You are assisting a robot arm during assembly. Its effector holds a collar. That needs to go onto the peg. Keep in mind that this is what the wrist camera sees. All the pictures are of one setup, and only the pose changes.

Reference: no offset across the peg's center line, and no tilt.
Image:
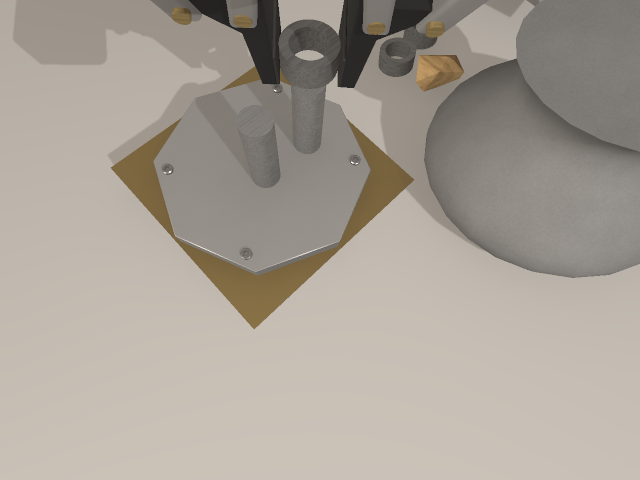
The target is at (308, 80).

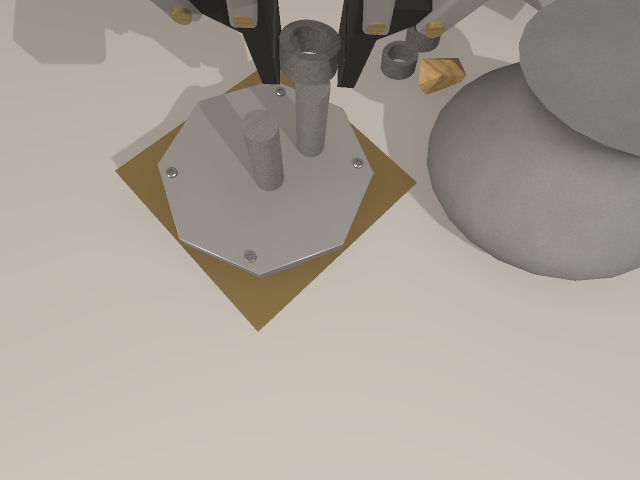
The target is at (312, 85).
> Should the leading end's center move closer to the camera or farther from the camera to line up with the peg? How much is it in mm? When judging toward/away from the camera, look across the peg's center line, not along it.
Closer, 1 mm
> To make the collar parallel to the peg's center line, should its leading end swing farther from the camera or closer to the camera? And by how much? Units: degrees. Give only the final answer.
Farther, 8°
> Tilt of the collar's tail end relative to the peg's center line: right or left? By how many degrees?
Right, 3°
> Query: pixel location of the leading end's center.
(308, 65)

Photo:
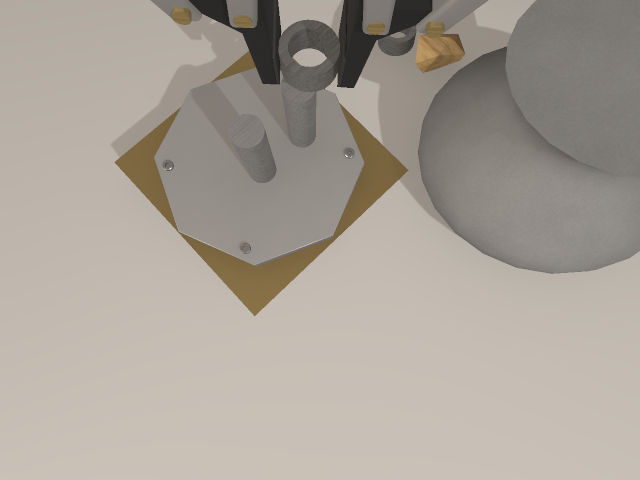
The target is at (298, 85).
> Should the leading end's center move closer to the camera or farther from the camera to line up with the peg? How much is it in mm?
Closer, 2 mm
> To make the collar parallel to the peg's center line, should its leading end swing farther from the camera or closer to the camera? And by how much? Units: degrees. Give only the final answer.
0°
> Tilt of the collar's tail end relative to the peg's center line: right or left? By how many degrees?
0°
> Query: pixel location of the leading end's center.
(309, 66)

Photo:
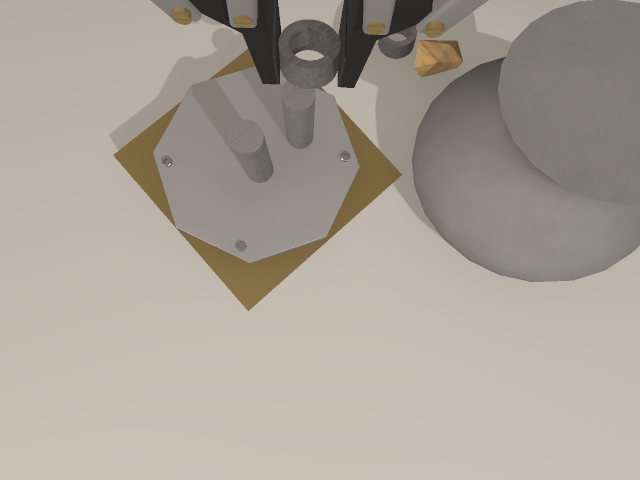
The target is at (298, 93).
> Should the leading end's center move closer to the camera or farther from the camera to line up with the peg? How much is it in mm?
Closer, 4 mm
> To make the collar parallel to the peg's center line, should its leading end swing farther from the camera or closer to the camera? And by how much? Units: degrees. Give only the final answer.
Farther, 11°
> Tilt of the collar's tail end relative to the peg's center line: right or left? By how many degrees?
Right, 1°
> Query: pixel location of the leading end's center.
(309, 65)

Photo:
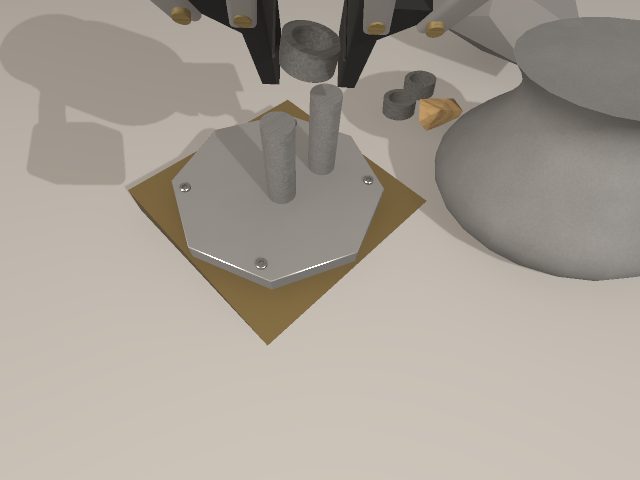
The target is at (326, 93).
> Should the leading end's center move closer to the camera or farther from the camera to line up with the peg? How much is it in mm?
Farther, 8 mm
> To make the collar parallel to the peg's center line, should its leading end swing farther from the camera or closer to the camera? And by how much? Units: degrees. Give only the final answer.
Farther, 1°
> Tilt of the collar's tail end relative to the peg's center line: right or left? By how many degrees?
Right, 10°
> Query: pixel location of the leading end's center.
(306, 64)

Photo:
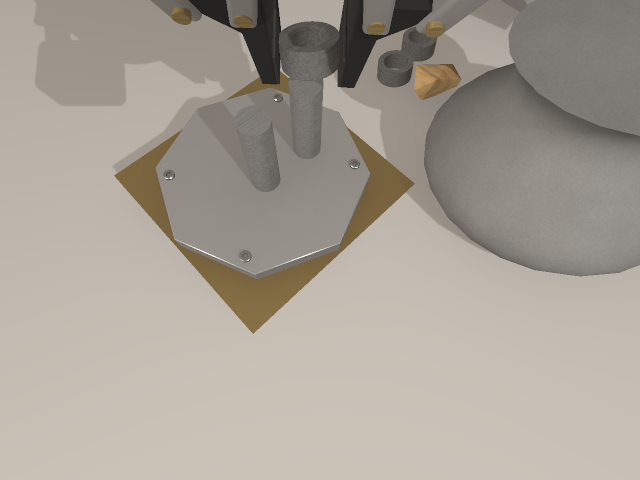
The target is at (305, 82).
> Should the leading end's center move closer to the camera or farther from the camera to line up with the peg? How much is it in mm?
Farther, 2 mm
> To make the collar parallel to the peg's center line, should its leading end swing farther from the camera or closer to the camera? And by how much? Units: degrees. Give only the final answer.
Farther, 13°
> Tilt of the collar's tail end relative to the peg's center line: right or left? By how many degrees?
Left, 4°
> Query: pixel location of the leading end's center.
(310, 64)

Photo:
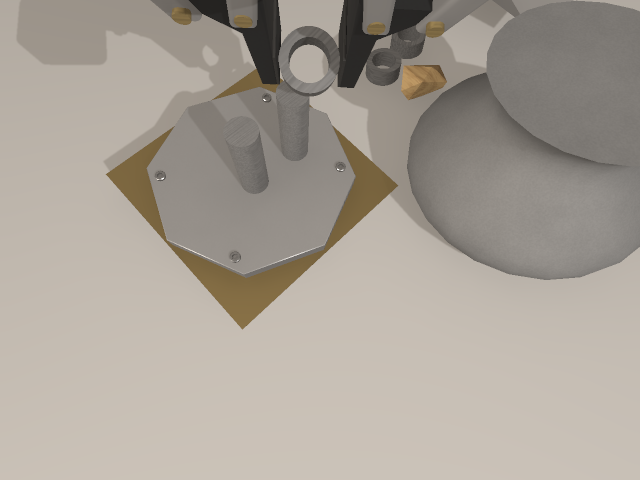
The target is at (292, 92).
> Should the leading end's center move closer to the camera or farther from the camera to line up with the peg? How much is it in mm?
0 mm
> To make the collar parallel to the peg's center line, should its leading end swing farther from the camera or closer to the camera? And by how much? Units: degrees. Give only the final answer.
Closer, 33°
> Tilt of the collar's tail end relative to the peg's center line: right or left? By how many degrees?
0°
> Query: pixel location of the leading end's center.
(309, 66)

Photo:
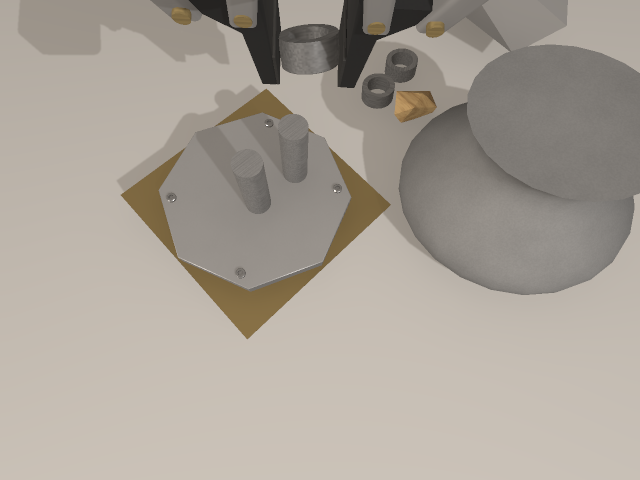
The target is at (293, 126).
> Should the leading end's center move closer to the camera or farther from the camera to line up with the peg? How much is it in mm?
Closer, 3 mm
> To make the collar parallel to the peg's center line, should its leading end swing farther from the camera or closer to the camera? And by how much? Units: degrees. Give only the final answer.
Farther, 28°
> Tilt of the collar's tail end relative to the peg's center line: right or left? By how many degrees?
Left, 6°
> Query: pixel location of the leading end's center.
(310, 63)
